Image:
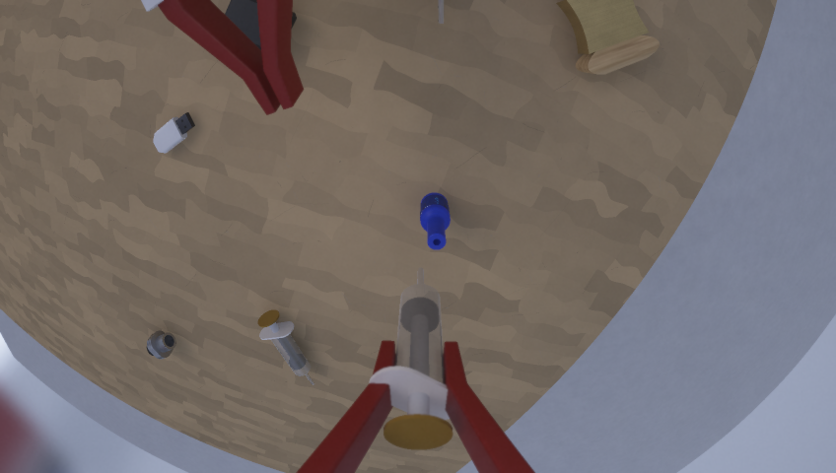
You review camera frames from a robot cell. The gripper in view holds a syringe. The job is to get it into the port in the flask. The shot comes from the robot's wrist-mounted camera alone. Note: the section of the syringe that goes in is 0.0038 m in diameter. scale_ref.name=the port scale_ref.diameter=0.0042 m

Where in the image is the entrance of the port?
(436, 242)
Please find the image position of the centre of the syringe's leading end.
(420, 270)
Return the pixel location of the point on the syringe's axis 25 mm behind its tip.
(420, 300)
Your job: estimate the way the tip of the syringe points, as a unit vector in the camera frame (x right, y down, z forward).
[0.02, -0.48, 0.88]
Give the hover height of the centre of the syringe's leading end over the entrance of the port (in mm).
21.0
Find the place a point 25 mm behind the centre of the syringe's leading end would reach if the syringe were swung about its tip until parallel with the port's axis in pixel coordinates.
(420, 300)
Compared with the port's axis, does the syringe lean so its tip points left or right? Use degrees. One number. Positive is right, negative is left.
0
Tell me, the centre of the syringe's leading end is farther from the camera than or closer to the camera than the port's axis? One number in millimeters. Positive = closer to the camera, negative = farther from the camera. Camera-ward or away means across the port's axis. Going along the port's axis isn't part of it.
-4.2
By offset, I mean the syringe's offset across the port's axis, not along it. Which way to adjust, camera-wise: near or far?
Near.
